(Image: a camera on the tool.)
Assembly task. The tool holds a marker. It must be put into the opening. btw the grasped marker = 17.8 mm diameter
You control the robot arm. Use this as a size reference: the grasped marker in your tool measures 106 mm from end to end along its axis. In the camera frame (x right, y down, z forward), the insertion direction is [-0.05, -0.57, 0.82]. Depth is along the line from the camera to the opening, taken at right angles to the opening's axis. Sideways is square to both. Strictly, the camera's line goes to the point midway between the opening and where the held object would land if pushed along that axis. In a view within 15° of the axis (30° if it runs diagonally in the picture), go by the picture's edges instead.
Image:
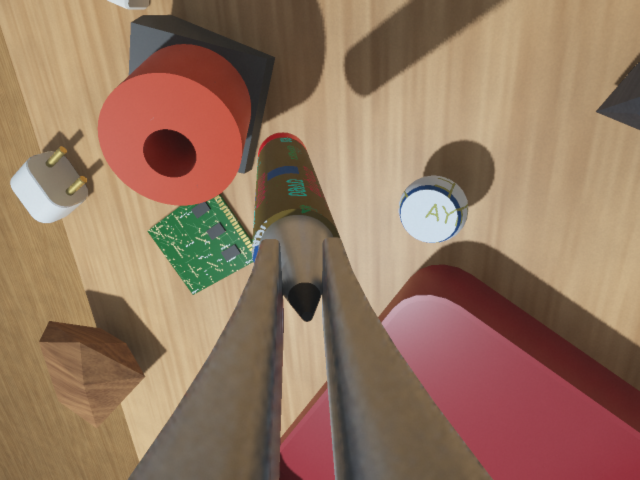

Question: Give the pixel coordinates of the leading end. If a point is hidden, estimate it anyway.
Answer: (282, 156)
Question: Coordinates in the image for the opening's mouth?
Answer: (169, 154)
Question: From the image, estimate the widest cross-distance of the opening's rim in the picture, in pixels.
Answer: 56 px
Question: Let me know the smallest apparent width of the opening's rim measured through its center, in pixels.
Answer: 46 px
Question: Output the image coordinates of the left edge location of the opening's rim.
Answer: (143, 145)
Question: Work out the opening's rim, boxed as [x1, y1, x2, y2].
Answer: [143, 129, 196, 177]
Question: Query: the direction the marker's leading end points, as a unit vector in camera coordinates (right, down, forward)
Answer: [-0.11, -0.39, 0.91]
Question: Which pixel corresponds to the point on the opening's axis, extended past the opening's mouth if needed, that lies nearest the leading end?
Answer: (167, 158)
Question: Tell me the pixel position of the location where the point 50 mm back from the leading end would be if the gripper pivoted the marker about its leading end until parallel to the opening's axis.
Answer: (279, 234)
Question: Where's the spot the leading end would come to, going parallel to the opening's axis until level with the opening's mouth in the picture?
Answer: (283, 152)
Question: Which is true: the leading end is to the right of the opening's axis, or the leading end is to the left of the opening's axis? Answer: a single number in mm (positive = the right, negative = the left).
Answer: 38.1
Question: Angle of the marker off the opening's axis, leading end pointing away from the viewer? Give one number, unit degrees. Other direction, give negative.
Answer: 12
